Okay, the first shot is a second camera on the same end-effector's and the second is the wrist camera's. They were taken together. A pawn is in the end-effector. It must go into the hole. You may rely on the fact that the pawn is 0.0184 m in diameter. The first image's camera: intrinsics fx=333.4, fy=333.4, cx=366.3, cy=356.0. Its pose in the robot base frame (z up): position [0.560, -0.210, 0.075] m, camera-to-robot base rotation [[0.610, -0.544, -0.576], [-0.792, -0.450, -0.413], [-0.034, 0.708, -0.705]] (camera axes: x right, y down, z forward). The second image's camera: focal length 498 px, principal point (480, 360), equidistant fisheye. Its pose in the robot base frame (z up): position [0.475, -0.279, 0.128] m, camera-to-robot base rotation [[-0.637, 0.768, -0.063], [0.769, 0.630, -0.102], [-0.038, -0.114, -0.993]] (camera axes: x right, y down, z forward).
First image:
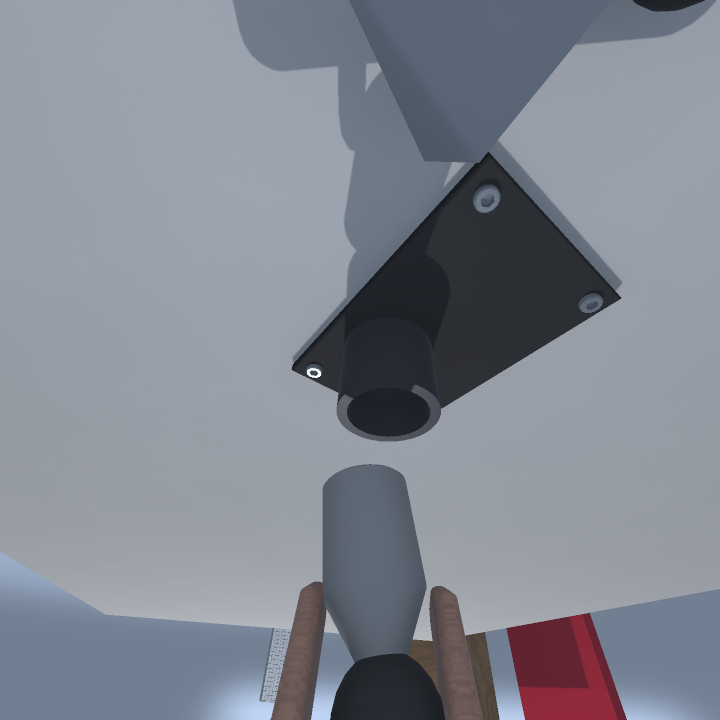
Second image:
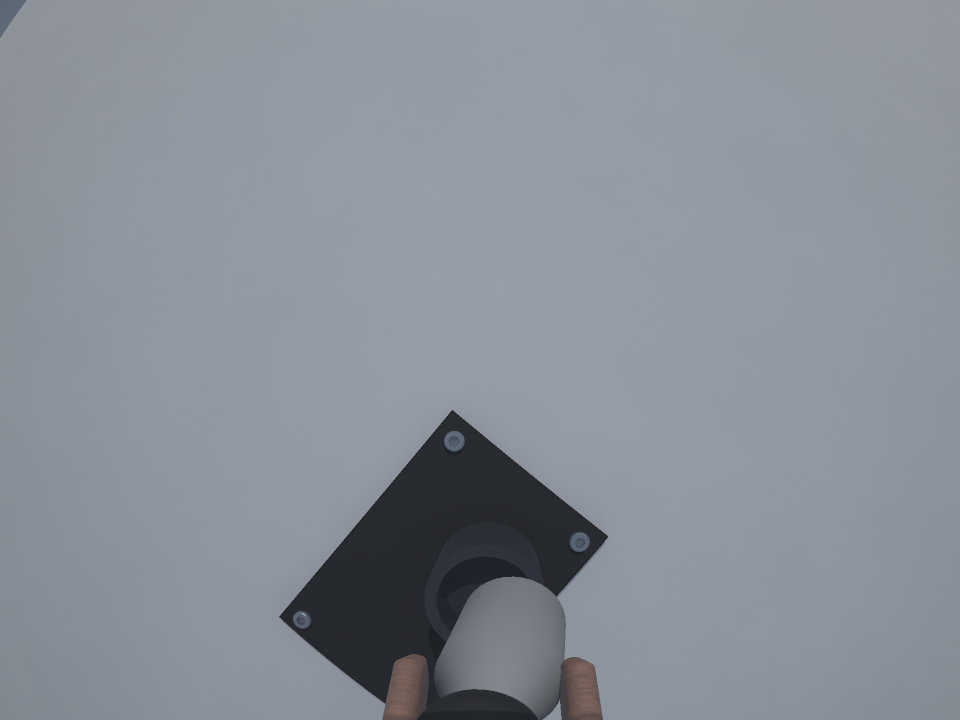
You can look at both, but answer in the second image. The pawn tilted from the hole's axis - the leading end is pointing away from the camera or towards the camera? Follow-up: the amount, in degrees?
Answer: towards, 4.3 deg
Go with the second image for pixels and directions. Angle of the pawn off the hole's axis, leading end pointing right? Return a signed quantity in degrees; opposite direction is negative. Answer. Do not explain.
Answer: 7.8
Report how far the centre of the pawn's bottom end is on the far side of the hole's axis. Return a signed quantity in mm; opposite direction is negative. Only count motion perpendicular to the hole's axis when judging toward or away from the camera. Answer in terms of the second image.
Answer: -3
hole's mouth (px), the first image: (388, 414)
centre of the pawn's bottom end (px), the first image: (364, 486)
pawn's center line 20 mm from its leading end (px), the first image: (374, 592)
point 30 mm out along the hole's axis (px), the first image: (390, 547)
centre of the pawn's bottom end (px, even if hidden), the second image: (513, 621)
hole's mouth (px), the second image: (485, 602)
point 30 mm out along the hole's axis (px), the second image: (480, 668)
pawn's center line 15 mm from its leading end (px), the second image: (502, 665)
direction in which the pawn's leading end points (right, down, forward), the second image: [0.17, 0.04, 0.98]
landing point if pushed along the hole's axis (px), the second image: (511, 590)
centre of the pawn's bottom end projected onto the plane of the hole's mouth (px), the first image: (366, 420)
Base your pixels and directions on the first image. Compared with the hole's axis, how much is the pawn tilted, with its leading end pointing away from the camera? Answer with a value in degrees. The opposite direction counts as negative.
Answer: 4.5
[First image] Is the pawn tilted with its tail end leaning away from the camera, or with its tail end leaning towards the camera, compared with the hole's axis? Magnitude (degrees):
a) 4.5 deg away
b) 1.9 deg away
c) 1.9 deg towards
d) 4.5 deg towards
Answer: d
